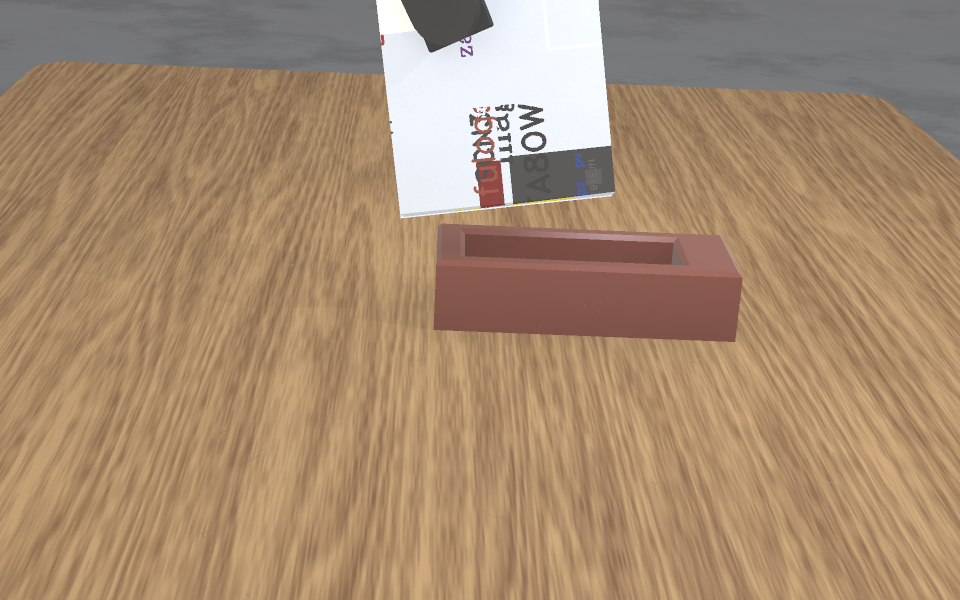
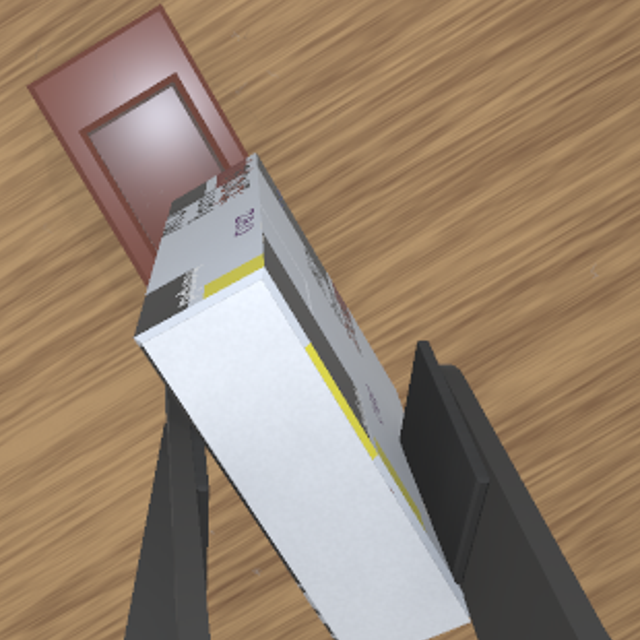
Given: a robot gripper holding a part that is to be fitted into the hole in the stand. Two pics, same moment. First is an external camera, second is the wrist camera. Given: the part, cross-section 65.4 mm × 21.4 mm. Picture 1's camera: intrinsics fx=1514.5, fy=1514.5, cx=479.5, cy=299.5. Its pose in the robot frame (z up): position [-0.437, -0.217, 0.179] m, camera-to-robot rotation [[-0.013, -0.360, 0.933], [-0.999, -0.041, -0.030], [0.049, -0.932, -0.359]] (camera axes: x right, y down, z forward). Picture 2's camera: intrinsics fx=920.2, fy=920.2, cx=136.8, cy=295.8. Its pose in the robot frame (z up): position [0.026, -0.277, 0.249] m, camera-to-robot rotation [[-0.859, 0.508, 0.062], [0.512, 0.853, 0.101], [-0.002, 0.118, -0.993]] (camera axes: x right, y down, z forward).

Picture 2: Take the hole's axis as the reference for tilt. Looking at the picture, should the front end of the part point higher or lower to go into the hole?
lower
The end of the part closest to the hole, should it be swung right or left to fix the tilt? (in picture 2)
It should be swung left.
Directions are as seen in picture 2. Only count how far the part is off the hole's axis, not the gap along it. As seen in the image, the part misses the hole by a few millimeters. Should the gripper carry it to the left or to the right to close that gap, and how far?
To the left, 18.5 mm
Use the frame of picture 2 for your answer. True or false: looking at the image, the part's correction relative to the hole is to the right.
False
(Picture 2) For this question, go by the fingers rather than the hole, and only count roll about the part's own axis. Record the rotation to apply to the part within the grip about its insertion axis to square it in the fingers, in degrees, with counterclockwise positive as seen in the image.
-30.5°
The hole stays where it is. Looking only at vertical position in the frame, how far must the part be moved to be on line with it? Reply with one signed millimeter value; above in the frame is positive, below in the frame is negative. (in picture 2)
+14.6 mm
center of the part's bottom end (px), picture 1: (506, 204)
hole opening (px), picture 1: (572, 246)
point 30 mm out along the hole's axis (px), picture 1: (579, 155)
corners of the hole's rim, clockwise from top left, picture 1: (464, 229), (674, 238), (684, 263), (465, 254)
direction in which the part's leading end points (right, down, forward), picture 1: [0.10, 0.98, 0.16]
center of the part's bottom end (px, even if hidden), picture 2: (286, 296)
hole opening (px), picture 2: (201, 229)
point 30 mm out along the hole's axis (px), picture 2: (211, 235)
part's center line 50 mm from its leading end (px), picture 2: (299, 392)
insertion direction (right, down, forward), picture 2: [0.00, -0.12, 0.99]
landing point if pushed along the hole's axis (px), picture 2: (276, 288)
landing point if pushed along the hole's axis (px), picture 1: (504, 252)
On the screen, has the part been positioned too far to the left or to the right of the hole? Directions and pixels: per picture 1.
It has been positioned too far to the left.
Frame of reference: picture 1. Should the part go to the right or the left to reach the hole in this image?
The right
